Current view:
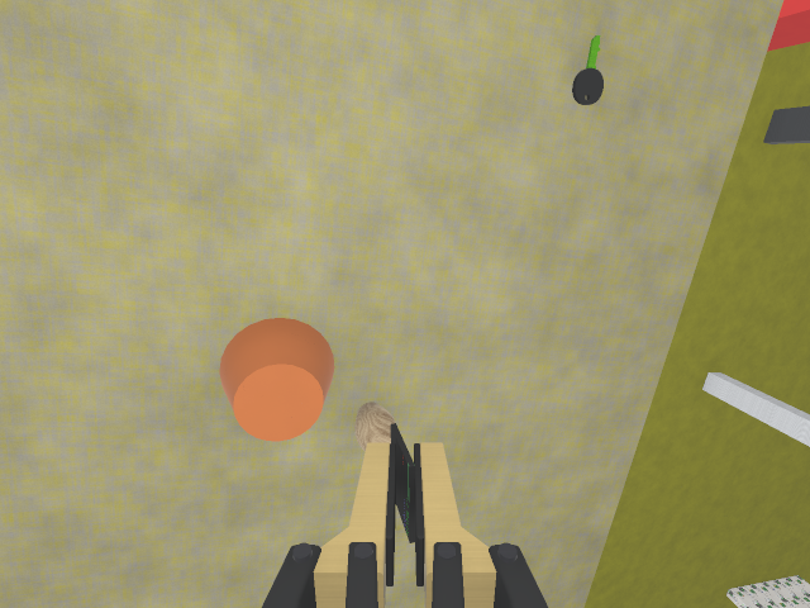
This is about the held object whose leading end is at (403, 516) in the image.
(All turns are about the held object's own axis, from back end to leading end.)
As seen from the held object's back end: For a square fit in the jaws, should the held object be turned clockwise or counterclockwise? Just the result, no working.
clockwise
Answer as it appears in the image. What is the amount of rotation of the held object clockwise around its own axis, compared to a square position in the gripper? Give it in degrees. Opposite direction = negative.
-16
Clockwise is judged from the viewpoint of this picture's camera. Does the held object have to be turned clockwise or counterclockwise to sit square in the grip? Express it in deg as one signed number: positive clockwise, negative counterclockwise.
16
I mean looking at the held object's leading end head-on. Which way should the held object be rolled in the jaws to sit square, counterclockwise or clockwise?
counterclockwise
